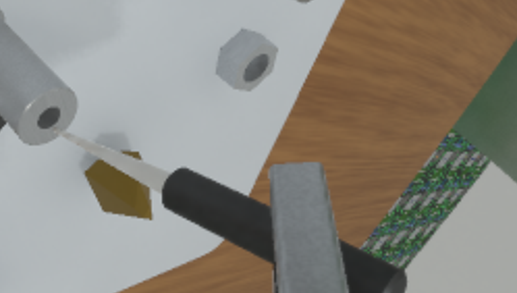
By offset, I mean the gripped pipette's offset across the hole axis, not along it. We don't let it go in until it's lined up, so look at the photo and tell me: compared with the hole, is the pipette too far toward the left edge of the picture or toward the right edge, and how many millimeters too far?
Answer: Toward the left edge, 1.0 mm
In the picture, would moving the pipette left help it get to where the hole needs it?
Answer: No
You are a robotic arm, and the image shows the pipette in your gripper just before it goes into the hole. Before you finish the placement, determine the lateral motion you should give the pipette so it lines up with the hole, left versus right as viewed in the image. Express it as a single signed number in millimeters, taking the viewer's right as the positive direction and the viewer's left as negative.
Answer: +1.0 mm
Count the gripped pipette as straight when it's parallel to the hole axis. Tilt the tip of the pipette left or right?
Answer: Right
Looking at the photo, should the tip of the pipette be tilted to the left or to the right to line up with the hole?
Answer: To the right.
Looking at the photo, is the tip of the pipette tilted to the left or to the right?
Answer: To the left.
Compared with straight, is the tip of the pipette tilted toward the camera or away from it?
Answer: The tip is tilted 12° away from the camera.
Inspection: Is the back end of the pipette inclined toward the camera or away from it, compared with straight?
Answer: The back end is inclined 12° toward the camera.
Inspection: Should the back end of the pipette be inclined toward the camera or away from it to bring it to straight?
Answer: The back end should be inclined 12° away from the camera.
